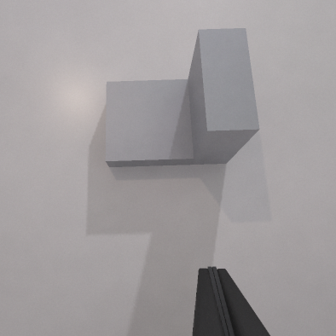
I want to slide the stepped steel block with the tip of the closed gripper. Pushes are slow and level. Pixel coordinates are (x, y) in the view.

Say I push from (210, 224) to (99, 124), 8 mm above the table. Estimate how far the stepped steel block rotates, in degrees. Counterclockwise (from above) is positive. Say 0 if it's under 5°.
-31
